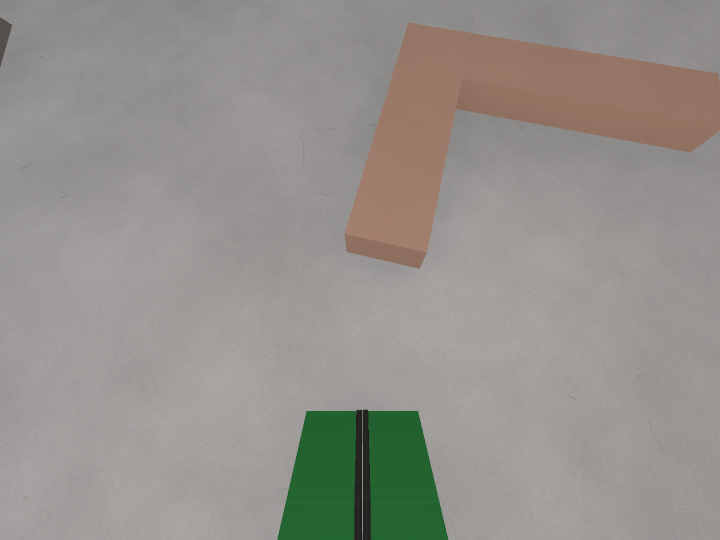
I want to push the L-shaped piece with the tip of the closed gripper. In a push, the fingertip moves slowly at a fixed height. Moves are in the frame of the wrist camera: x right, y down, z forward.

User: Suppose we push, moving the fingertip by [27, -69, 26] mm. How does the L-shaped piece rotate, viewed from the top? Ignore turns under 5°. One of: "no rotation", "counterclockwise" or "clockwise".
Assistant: no rotation

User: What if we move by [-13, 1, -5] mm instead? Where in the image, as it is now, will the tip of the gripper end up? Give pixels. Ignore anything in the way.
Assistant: [311, 448]

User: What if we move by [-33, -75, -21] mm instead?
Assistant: [209, 132]
